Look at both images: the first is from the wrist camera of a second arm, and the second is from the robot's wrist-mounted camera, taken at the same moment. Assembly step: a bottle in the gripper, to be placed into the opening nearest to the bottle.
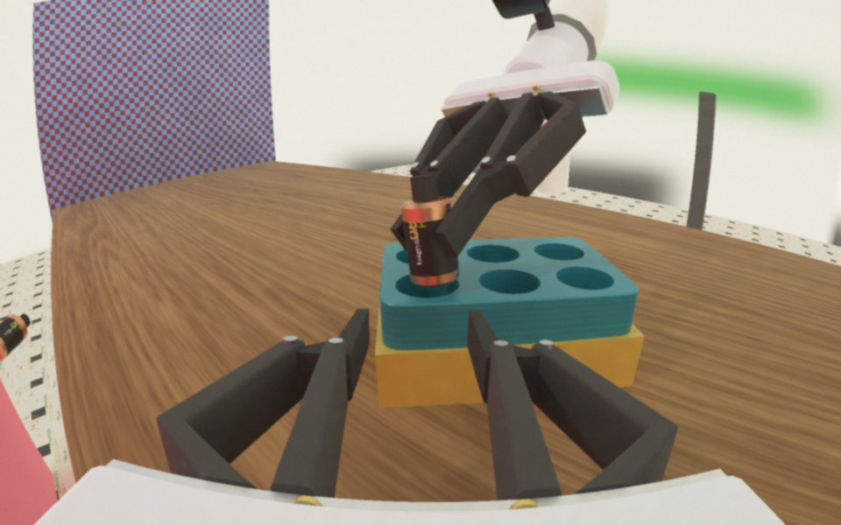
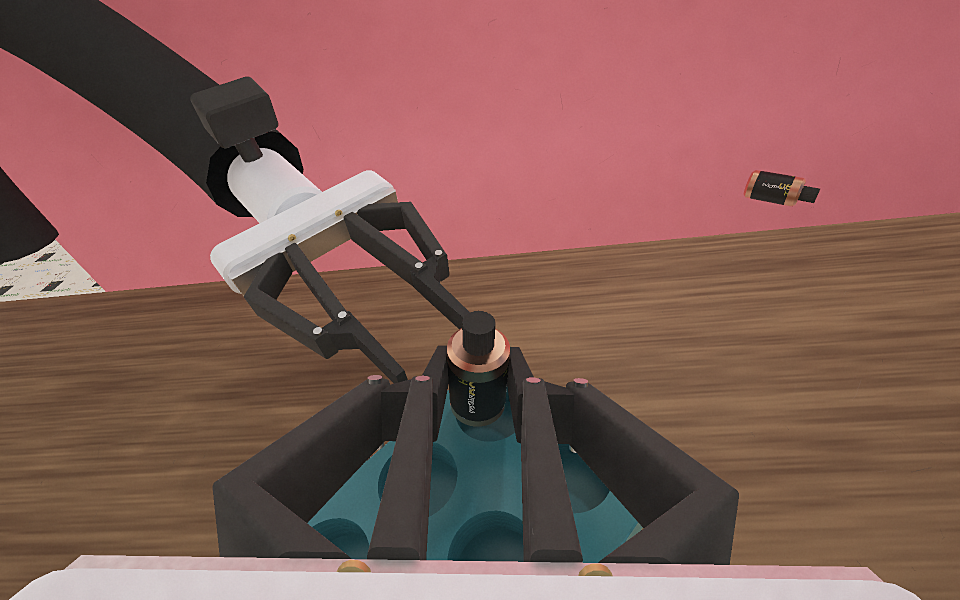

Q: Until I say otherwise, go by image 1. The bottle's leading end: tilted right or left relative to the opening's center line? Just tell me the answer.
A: Right

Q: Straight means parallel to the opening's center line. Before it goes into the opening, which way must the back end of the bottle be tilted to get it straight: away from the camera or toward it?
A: The back end must be tilted 5° toward the camera.

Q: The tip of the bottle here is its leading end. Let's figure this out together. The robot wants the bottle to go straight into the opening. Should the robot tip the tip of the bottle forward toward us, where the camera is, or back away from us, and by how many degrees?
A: Back away from us, 5 degrees.

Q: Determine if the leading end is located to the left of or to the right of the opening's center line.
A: Right

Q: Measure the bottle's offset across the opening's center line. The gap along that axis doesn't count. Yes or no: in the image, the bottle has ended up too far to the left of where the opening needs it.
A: No

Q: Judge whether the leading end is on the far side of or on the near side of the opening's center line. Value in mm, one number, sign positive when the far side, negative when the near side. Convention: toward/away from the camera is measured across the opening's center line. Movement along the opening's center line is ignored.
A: -3.8

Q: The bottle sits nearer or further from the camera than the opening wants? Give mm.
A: Nearer, 3.8 mm.
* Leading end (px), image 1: (435, 280)
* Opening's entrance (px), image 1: (427, 284)
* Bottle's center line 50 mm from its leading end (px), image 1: (423, 182)
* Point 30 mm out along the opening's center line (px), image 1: (426, 228)
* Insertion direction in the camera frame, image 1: [0.02, 0.93, 0.36]
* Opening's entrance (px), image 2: (490, 408)
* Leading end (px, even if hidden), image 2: (477, 404)
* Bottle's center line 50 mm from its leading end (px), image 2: (478, 328)
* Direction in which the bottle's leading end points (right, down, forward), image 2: [-0.01, 0.74, 0.67]
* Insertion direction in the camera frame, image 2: [0.13, 0.73, 0.67]
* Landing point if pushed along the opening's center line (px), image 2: (478, 408)
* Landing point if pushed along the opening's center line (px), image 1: (435, 287)
